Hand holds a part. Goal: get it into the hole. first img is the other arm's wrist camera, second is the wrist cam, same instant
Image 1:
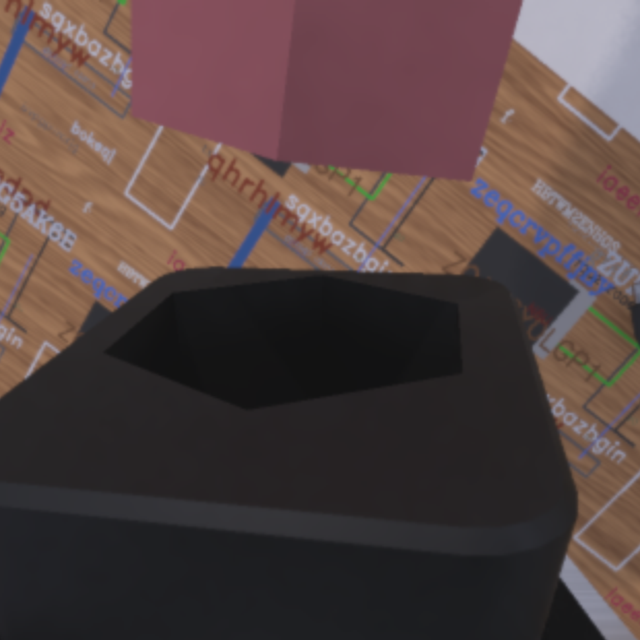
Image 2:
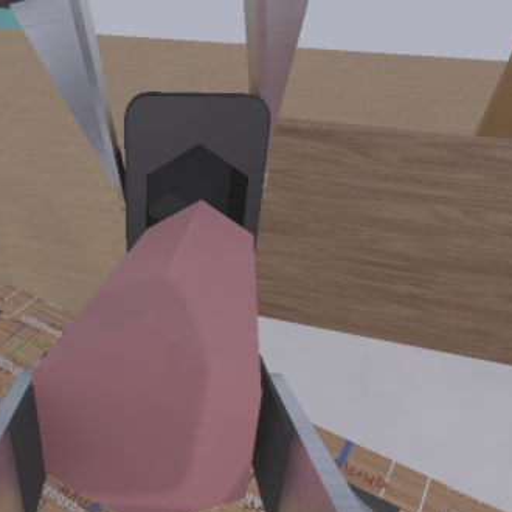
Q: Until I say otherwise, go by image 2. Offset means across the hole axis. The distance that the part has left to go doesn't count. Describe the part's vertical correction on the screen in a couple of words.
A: Move it up
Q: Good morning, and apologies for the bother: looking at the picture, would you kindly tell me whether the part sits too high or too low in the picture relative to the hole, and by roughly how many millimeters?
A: Too low, by 15 mm
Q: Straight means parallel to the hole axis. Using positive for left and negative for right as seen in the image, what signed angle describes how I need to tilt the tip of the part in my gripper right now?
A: 10°
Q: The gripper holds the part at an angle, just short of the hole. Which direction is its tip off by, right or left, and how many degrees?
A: Right, 10 degrees
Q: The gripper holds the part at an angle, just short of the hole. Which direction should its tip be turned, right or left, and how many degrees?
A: Left, 10 degrees
